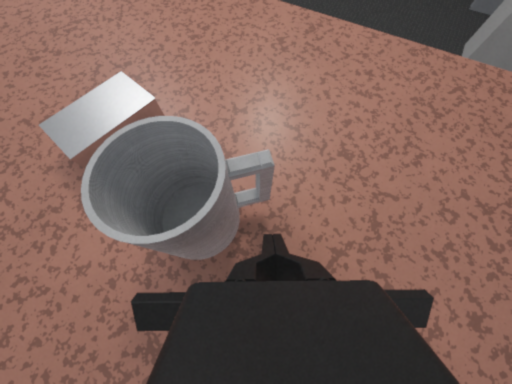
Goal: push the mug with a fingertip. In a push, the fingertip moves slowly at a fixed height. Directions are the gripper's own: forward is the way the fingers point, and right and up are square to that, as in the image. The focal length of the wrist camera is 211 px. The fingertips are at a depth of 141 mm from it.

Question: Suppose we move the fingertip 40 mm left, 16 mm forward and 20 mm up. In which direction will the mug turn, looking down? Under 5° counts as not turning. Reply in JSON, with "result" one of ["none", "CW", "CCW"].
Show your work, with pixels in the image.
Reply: The push goes from (272, 248) to (214, 212).
In the image, it goes mostly left.
The center of mass is at (195, 202).
The push's line passes through the center of mass.
Pushing left, through the center of mass, slides it with almost no turn.
Answer: {"result": "none"}

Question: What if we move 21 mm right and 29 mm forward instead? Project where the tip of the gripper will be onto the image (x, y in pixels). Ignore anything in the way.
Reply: (296, 229)

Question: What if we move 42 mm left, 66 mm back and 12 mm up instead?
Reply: (166, 320)
